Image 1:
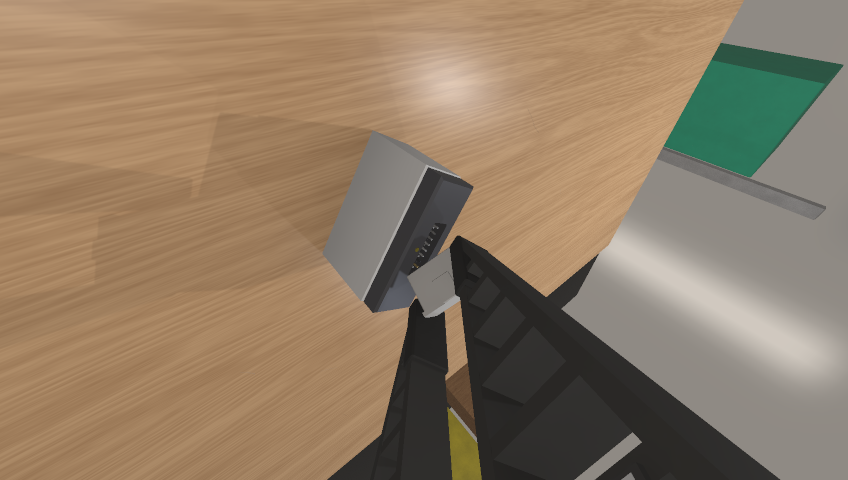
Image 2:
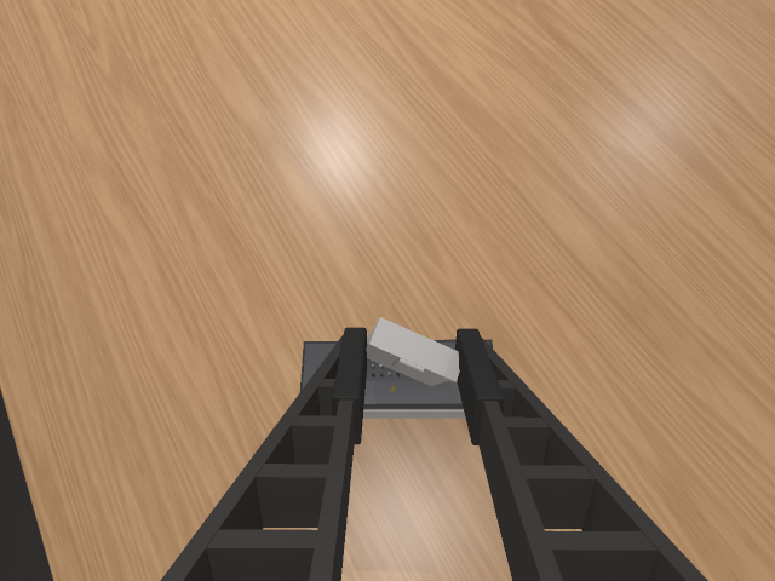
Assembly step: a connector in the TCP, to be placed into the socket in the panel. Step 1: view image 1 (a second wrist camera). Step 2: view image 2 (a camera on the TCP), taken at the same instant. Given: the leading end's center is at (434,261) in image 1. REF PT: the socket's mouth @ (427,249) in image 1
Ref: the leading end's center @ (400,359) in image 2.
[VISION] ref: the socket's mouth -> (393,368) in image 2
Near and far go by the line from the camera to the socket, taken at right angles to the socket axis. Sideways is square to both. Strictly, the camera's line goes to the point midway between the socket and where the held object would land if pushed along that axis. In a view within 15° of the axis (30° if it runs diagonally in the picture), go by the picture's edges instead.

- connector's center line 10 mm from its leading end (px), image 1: (445,280)
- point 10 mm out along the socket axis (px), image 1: (442,262)
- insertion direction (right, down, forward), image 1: [-0.64, -0.53, 0.55]
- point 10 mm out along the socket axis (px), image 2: (390,363)
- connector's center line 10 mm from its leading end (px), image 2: (409,354)
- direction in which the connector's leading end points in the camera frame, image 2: [-0.24, 0.30, 0.92]
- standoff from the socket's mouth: 4.9 mm
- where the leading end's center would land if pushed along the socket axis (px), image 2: (401,362)
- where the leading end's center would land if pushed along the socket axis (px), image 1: (427,255)

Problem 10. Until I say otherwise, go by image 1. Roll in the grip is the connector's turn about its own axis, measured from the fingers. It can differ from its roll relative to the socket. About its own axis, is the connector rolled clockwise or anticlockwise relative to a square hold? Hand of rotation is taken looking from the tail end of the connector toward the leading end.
clockwise

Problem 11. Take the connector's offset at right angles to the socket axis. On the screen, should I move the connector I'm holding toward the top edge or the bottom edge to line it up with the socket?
top

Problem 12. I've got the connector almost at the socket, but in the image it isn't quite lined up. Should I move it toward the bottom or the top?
top

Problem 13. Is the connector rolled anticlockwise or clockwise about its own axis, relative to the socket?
clockwise

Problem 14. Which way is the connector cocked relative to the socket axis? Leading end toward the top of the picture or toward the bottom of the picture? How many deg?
up, 17 degrees

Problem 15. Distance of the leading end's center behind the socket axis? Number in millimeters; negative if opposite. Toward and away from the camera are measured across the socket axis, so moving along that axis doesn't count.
3.1

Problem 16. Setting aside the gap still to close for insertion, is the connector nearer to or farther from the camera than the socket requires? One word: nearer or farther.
farther

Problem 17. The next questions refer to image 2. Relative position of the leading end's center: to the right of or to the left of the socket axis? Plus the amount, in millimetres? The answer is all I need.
right, 3.0 mm

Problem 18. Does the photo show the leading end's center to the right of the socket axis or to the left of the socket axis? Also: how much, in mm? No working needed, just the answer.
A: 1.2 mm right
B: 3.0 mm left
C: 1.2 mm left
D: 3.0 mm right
D
